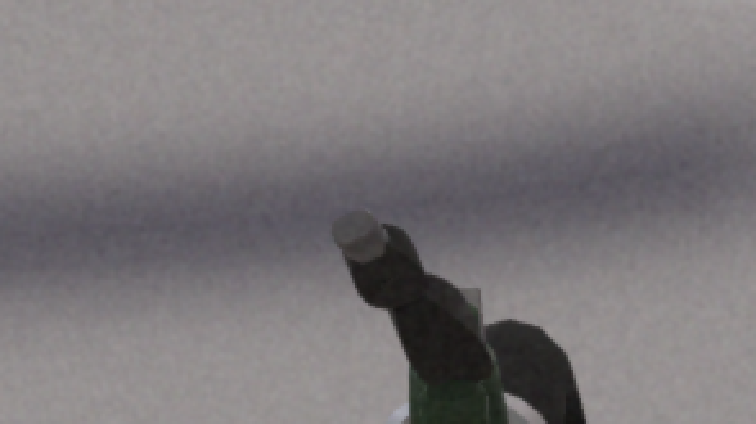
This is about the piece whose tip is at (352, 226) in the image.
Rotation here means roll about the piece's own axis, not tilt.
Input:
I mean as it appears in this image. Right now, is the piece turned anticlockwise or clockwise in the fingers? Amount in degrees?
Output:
Anticlockwise, 16 deg
